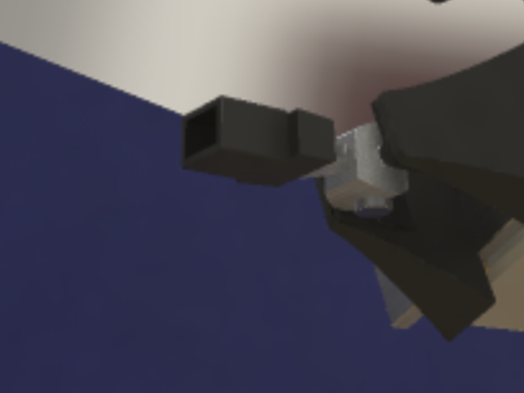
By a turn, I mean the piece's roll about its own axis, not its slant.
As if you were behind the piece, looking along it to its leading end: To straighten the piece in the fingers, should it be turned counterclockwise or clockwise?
clockwise
